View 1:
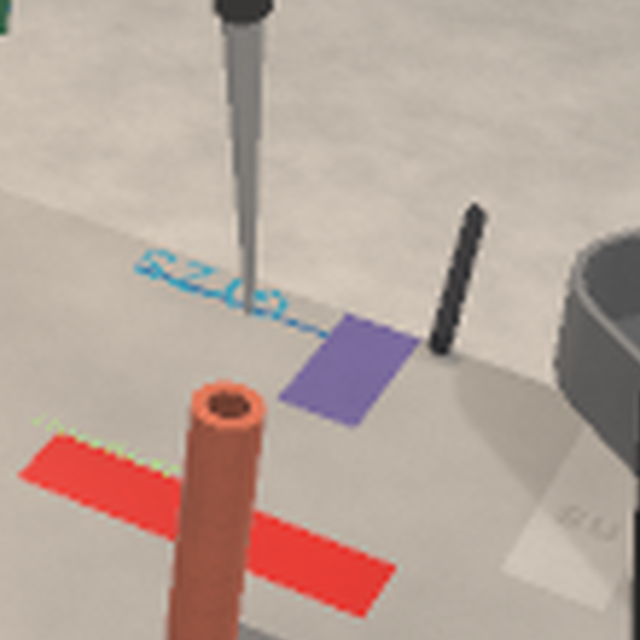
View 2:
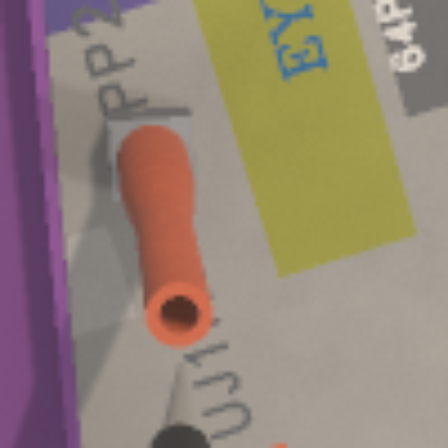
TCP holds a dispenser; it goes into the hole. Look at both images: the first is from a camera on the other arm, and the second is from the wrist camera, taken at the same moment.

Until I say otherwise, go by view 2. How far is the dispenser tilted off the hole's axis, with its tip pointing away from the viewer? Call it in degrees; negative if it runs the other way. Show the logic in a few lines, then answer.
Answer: If it were straight, the dispenser would be seen about 20° from end-on
It's seen about 14° from end-on
Its rear end leans 20 - 14 = 6° toward the viewer, so its tip points away from the viewer
So: 6
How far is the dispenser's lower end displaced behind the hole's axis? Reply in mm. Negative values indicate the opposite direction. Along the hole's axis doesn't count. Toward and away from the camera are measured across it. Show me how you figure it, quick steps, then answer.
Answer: View 2: tip at (181, 365), hole at (179, 315)
View 1: tip at (249, 313), hole at (228, 405)
Let g be the gap along the axis, d the offset away from view 2's camera, and s the offset to the right in view 2
s ≈ -0.9 mm
In view 2 it looks 7.2 mm out along the axis: 0.32 g + 0.95 d = 7.2
In view 1 it looks 12.0 mm out along the axis: 0.8 g - 0.3 d + 0.52 s = 12.0
Solving: g = 16.4 mm, d = 2.1 mm
So: 2.1
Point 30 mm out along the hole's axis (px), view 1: (251, 216)
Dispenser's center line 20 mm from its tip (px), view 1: (246, 180)
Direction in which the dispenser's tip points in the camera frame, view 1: [0.02, 0.93, 0.38]
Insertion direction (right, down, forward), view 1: [-0.10, 0.91, 0.40]
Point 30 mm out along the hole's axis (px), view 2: (191, 385)
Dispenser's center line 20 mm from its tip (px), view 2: (180, 402)
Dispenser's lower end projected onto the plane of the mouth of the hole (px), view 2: (175, 328)
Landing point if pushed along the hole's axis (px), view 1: (237, 414)
